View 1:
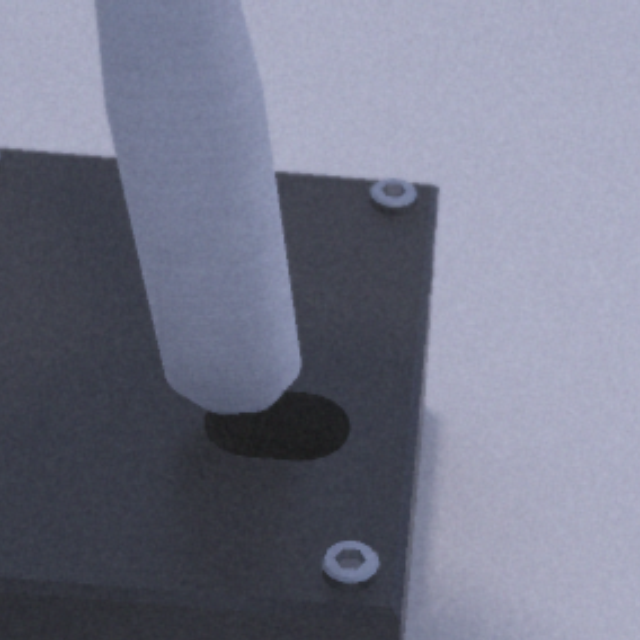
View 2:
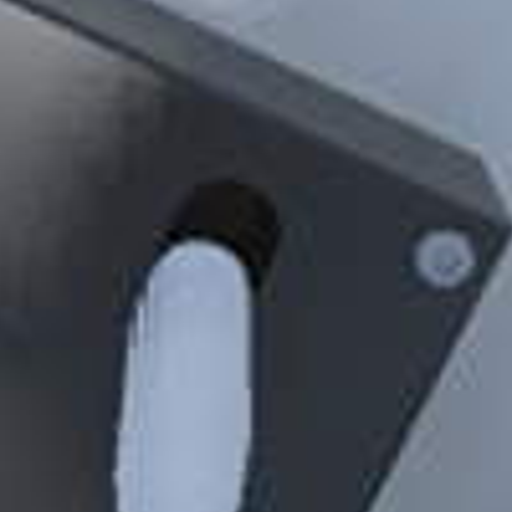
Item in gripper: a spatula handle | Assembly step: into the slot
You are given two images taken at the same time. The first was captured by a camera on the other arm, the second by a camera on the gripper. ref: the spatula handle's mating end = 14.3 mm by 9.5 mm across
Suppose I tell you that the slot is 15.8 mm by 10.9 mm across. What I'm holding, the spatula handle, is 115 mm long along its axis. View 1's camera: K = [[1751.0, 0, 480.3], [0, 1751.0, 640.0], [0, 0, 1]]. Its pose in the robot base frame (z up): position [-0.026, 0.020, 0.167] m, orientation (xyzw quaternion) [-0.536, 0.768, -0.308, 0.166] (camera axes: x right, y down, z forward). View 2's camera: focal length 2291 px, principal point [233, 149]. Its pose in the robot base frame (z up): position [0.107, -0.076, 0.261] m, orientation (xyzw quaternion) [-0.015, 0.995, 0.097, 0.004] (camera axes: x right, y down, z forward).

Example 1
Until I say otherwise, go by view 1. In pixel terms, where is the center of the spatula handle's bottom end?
[238, 394]
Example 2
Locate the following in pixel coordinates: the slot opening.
[277, 424]
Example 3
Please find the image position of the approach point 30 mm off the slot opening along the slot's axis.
[273, 189]
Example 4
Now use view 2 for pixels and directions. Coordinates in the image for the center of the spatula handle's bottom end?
[189, 295]
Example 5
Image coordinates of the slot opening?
[216, 253]
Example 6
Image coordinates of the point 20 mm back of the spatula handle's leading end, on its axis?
[186, 374]
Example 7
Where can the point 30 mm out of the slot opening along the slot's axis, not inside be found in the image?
[209, 335]
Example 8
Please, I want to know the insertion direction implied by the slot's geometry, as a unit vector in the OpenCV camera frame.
[0.01, -0.19, 0.98]
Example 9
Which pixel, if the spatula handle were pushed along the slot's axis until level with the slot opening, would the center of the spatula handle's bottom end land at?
[190, 287]
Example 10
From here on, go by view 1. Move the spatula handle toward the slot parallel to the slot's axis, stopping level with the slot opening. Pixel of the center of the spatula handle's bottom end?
[238, 416]
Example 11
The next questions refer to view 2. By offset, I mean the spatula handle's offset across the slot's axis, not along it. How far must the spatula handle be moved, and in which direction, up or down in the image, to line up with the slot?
3.5 mm up
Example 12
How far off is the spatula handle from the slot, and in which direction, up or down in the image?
3.5 mm down
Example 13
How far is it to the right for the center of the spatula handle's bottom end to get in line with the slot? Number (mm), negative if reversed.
2.6
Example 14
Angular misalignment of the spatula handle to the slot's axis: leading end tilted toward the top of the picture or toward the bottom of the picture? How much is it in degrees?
6.3° up
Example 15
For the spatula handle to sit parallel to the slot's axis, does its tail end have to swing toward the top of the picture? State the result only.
yes
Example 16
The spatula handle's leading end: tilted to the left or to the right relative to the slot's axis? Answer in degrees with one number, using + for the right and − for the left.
-0.8
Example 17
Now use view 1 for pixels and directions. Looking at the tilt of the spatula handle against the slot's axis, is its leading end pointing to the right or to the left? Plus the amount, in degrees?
5.7° right
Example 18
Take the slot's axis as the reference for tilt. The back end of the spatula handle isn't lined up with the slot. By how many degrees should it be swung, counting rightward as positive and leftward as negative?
+5.7°
